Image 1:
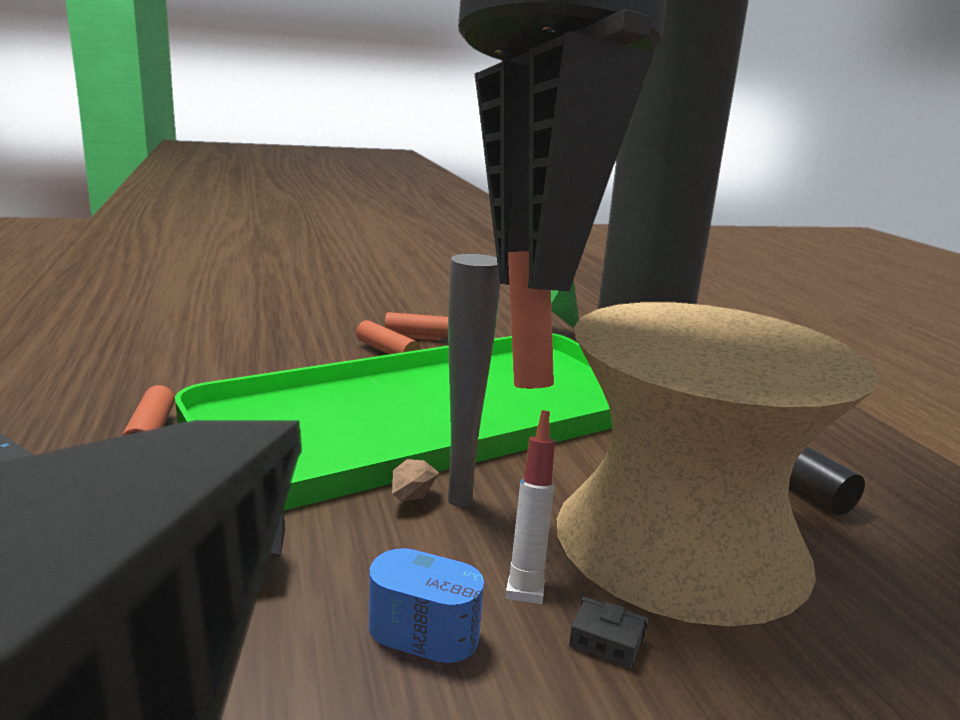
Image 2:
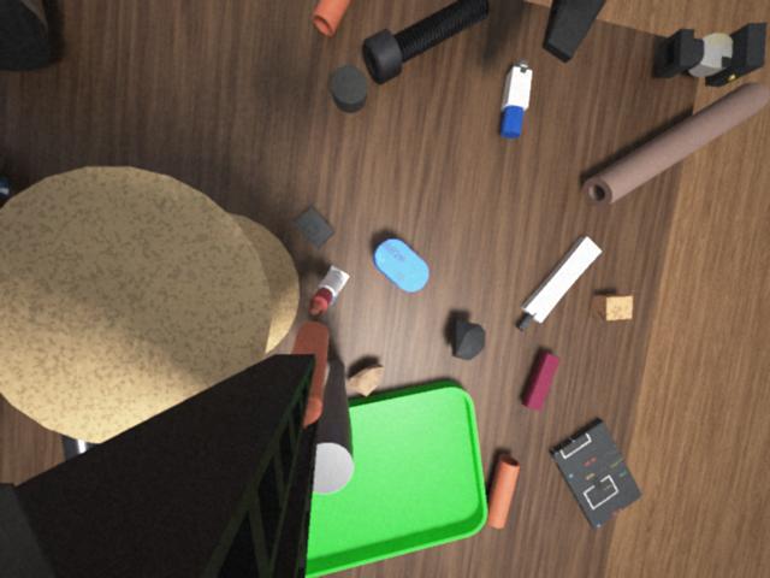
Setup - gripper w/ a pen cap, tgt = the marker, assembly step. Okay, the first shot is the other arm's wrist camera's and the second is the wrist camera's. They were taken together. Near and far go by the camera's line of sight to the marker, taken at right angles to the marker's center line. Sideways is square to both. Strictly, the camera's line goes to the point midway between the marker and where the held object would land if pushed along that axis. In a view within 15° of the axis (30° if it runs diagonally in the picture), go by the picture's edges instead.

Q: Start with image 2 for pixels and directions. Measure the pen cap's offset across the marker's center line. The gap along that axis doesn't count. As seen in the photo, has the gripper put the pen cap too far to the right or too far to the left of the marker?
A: It has put it too far to the right.
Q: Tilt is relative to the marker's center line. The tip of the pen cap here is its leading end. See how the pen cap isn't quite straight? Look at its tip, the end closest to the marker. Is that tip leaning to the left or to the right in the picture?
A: Left
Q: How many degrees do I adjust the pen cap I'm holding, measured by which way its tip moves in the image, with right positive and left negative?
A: 8°
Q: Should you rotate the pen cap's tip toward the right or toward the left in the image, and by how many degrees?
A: Toward the right, 8°
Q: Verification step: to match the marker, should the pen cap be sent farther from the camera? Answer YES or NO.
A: NO
